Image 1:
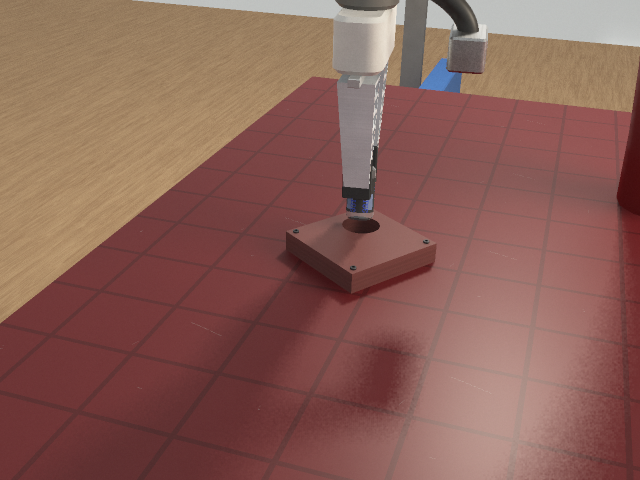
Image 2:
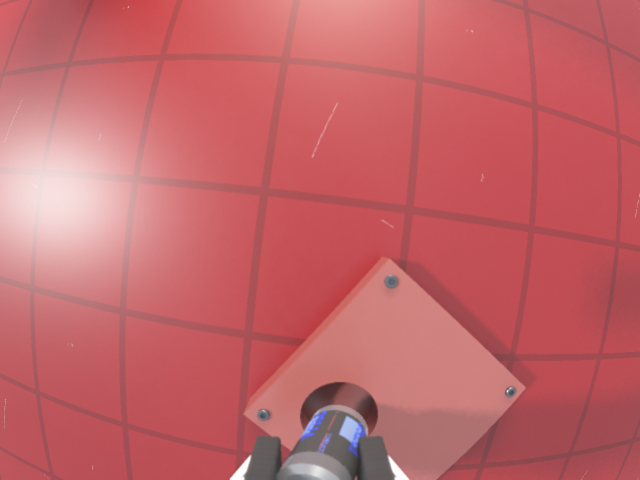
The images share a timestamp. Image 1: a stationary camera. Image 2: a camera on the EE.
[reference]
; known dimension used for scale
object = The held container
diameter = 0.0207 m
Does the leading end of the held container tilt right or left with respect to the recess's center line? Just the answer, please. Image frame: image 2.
Right
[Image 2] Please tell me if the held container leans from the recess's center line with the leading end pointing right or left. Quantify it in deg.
15° right
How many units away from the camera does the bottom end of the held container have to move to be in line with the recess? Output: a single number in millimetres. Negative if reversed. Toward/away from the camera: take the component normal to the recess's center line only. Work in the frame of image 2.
-2
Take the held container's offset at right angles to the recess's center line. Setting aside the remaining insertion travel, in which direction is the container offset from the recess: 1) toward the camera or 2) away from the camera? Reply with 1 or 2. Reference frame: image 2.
2
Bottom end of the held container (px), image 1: (359, 218)
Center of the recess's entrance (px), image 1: (361, 224)
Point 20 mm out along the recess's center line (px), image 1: (362, 201)
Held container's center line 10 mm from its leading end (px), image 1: (360, 205)
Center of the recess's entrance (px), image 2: (339, 416)
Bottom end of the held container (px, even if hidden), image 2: (339, 427)
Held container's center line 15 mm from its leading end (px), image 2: (330, 449)
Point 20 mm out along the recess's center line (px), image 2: (342, 444)
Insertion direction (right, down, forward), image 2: [0.00, 0.00, 1.00]
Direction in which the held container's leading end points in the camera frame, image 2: [0.26, -0.02, 0.97]
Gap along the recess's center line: 5 mm
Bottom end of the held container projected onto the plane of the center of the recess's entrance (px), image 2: (339, 420)
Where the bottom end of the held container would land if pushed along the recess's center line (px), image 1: (358, 224)
